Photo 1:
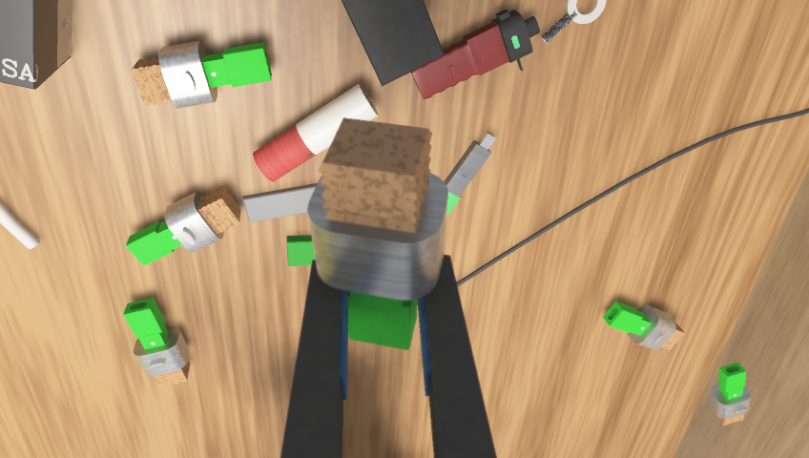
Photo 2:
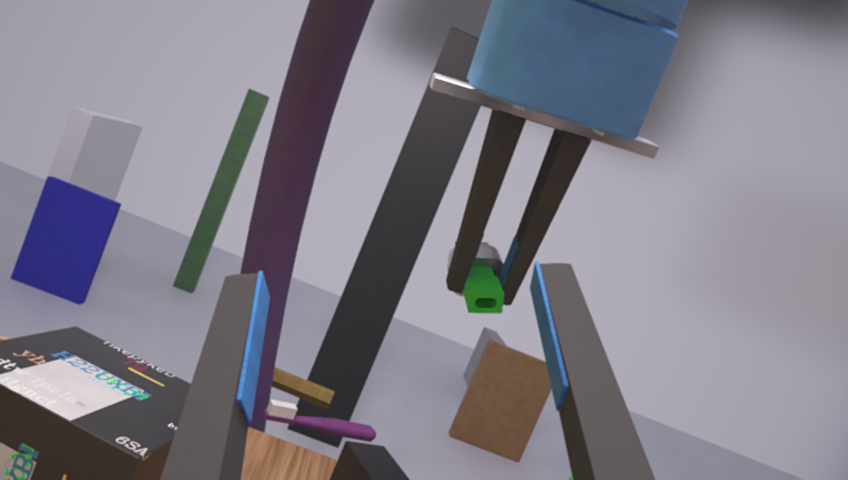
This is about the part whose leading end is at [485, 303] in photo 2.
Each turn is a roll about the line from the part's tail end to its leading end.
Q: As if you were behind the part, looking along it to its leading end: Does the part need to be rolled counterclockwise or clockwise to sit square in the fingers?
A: counterclockwise
